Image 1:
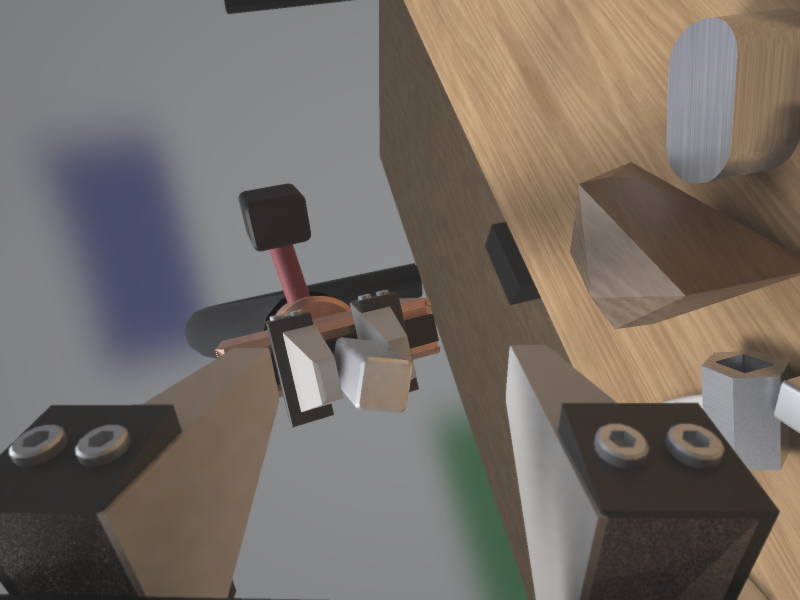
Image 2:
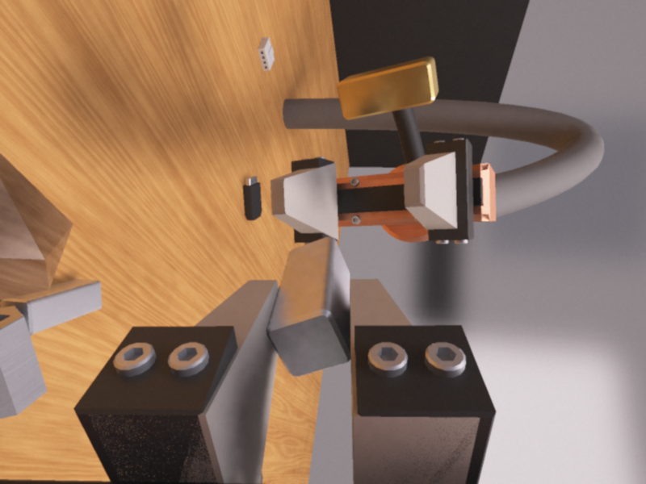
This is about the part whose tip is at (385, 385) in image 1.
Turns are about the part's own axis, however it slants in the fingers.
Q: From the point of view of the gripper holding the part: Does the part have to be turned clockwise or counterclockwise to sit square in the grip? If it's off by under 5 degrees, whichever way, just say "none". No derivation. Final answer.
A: Clockwise
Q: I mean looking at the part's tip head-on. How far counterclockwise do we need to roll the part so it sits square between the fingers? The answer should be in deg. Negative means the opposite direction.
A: 20
